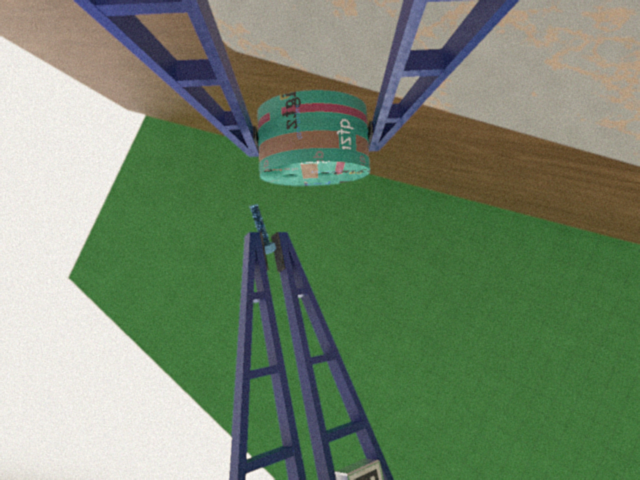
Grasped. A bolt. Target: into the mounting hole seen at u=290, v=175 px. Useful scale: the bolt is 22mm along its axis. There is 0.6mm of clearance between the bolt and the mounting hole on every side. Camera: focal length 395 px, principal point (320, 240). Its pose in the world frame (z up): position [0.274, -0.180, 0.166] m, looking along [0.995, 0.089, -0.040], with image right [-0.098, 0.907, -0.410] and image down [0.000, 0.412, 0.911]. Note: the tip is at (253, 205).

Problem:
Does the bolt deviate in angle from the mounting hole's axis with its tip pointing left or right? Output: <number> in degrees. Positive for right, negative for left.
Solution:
-15
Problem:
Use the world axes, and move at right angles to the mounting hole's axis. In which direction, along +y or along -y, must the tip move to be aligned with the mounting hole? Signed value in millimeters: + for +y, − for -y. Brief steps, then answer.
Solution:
Move right ≈ 15.8 mm, along [0.02, 0.89, -0.45]
Move to the far side ≈ -11.0 mm, along [1.00, 0.01, 0.05]
y: 15.8 × 0.89 + -11.0 × 0.01 = 14.0 mm
Answer: +14.0
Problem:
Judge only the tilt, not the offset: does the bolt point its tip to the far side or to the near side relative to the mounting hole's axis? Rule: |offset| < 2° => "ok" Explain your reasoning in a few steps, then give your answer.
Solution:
If it were straight, the bolt would be seen about 82° from end-on
It's seen about 97° from end-on
Its rear end leans 97 - 82 = 15° to the far side, so its tip points to the near side
Answer: near side
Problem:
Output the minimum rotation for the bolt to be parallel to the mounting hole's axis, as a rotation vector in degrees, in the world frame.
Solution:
[15, -14, 8]
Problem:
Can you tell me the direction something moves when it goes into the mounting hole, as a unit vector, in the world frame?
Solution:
[0.05, -0.45, -0.89]
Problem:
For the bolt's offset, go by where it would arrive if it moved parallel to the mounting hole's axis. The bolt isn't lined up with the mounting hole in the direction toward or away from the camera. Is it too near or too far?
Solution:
Too far
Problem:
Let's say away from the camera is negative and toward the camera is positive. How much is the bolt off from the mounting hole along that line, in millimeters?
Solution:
-11.0 mm
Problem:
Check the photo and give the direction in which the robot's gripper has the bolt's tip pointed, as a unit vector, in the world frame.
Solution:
[-0.22, -0.65, -0.73]
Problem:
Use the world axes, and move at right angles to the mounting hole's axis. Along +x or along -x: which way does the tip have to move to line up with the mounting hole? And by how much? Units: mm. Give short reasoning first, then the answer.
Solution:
Move right ≈ 15.8 mm, along [0.02, 0.89, -0.45]
Move to the far side ≈ -11.0 mm, along [1.00, 0.01, 0.05]
x: 15.8 × 0.02 + -11.0 × 1.0 = -10.7 mm
Answer: -x, 10.7 mm
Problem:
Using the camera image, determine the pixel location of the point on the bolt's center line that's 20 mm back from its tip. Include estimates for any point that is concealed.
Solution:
(267, 248)
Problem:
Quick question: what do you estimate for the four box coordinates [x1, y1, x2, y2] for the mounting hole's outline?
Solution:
[284, 174, 296, 177]
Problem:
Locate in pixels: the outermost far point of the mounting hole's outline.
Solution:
(290, 177)
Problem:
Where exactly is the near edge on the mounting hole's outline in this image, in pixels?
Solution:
(290, 174)
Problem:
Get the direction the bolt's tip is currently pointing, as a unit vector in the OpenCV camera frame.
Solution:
[-0.26, -0.93, -0.25]
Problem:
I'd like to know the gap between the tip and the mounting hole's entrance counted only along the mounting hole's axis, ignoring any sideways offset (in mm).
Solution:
10.2 mm
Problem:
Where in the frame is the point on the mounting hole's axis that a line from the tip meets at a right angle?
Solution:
(291, 200)
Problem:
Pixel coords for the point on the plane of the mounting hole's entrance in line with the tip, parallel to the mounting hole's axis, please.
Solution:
(252, 182)
